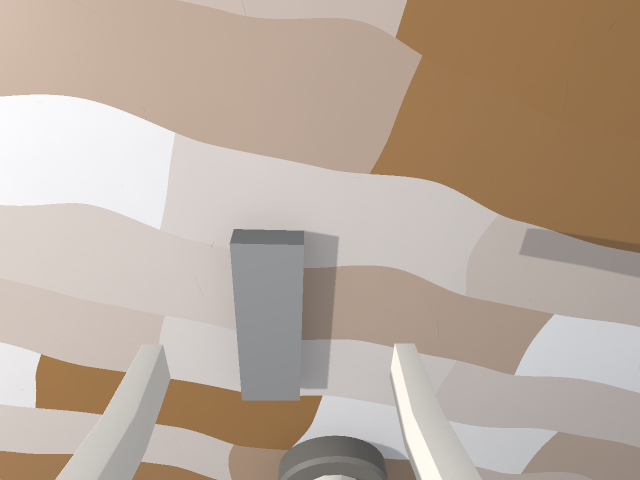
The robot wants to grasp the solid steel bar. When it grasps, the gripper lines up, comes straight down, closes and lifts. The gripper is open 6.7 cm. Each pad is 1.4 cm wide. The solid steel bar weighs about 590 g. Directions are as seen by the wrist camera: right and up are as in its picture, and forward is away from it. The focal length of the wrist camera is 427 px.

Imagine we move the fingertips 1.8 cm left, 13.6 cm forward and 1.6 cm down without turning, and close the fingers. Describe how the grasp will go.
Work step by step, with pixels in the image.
Open fingertips: (216, 325) and (325, 325)
Their height above the table: 1.0 cm
Way in: clear.
The fingers overlap it by 0.6 cm from their tips.
Width at the pads: 3.9 cm
Once gripped, the pads press on it head-on.
Weight: about 590 g
Center of mass: (270, 323), 0.0 cm horizontally from the middle of where it's gripped
The pads can hold that.
Answer: It's held firmly, and lifts cleanly.
